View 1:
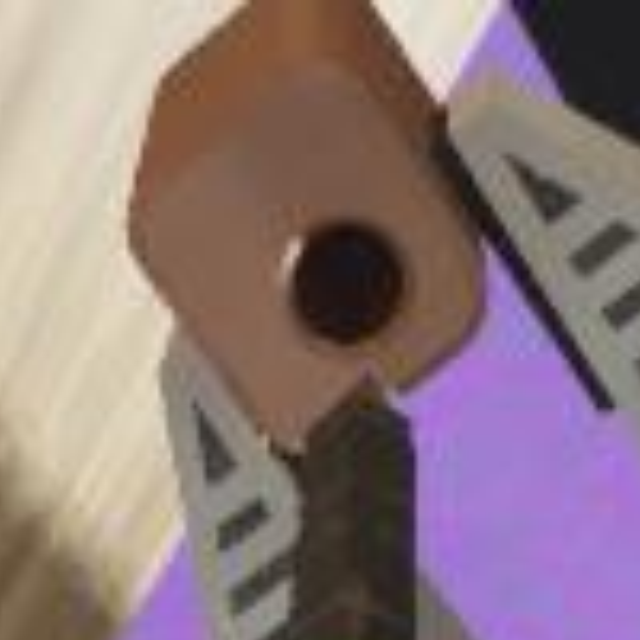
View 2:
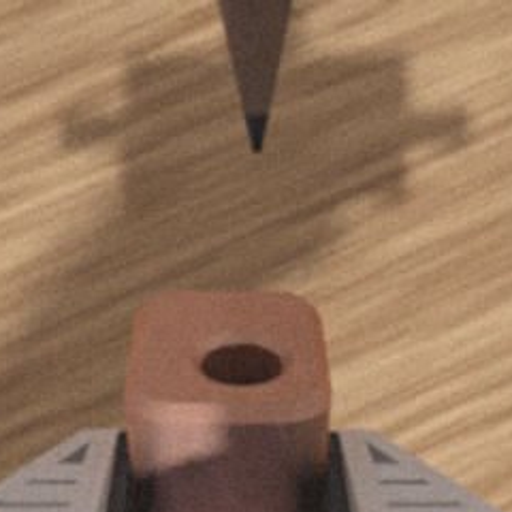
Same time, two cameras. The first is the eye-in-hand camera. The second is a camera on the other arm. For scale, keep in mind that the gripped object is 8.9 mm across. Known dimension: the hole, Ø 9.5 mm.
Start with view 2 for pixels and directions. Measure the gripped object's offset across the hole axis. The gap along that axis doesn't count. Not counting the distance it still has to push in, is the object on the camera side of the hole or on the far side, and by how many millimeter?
On the camera side, 0.8 mm.

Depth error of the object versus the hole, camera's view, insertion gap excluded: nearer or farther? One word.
nearer

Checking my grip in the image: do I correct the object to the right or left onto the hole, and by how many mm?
Left, 1.2 mm

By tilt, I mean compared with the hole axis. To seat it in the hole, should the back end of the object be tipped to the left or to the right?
right
